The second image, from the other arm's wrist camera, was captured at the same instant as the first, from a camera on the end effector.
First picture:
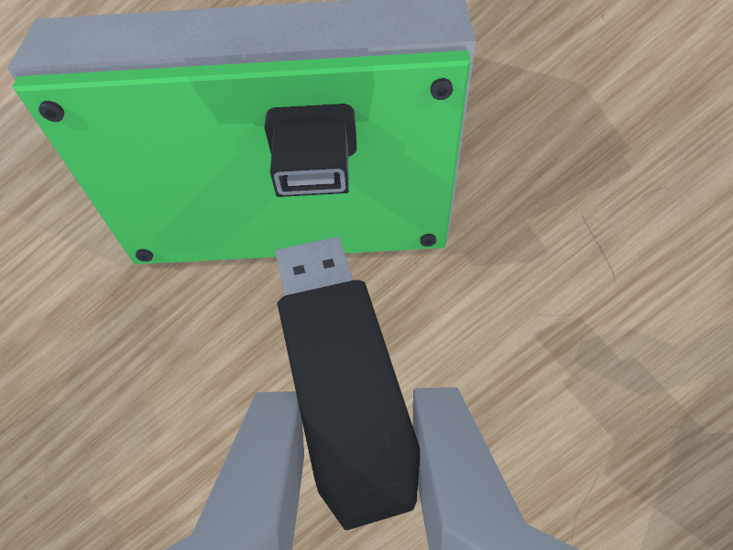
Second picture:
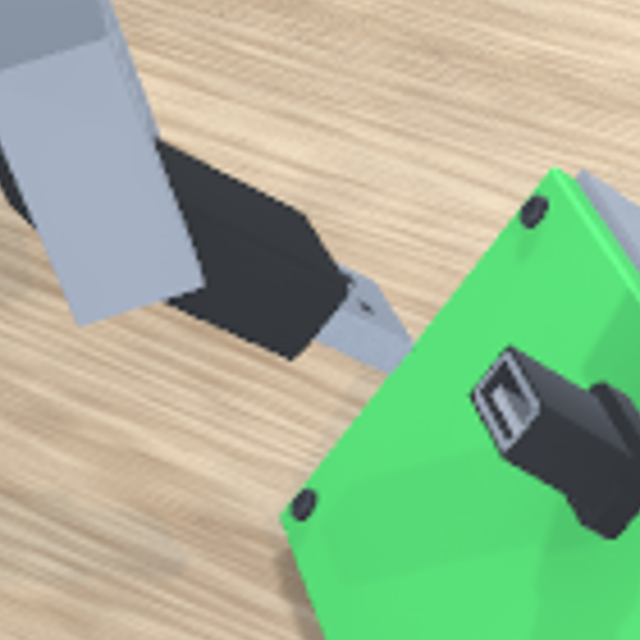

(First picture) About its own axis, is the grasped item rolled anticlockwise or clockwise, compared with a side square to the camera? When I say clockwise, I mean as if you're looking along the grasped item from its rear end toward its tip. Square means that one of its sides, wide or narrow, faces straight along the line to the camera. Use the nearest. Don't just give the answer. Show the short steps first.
Across its tip, its midline runs from x=276, y=256 to x=339, y=243
Square to the camera, that would run from x=276, y=258 to x=339, y=241
So it's rolled about 4° clockwise
So: clockwise
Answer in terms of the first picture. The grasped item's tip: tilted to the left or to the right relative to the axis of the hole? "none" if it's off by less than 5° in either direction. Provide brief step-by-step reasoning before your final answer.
Tip at x=308, y=249
30 mm back along its center line: x=348, y=398
If it were straight, that would be at x=303, y=406
The difference has a component of 45.0 px to the right
At about 6.52 px/mm, that's 45.0 / 6.52 = 6.9 mm
Its rear end leans asin(6.9 / 30) = 13° that way, so its tip points to the left
So: left
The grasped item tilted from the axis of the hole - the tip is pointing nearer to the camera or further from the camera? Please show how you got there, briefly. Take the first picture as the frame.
If it were straight, the grasped item would be seen about 53° from end-on
It's seen about 52° from end-on
Its rear end leans 53 - 52 = 1° nearer to the camera, so its tip points further from the camera
So: further
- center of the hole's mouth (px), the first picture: x=310, y=182
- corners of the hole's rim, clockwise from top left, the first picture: x=278, y=175, x=339, y=172, x=341, y=188, x=282, y=191
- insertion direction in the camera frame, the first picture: [-0.04, -0.82, 0.57]
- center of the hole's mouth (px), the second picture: x=506, y=400
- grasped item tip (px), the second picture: x=383, y=327
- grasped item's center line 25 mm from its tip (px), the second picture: x=202, y=240
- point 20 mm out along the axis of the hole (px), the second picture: x=362, y=315
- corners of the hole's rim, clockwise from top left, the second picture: x=504, y=358, x=534, y=410, x=507, y=444, x=479, y=391
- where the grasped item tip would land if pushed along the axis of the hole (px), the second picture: x=506, y=400
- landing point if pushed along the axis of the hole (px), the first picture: x=310, y=182
